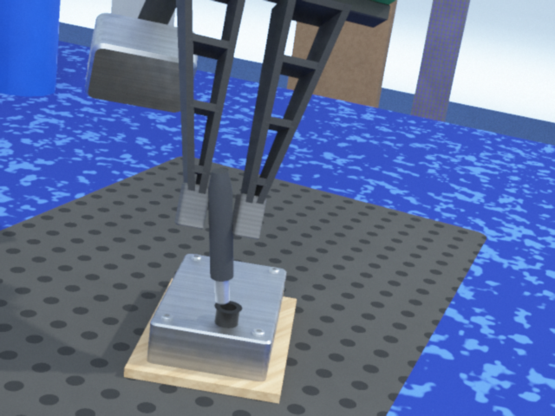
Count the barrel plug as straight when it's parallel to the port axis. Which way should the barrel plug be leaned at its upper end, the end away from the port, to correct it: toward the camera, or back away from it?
Back away from it

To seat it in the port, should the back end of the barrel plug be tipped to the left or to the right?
right

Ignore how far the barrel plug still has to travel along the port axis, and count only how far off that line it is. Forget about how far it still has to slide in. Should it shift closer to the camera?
No

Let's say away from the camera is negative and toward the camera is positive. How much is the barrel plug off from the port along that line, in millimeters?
+2.7 mm

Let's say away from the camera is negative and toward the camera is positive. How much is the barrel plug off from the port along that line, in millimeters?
+2.7 mm

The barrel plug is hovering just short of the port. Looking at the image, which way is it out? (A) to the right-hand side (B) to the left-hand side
B

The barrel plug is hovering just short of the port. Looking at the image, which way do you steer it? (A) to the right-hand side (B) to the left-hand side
A

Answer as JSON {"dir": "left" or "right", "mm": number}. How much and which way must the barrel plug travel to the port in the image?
{"dir": "right", "mm": 2.5}
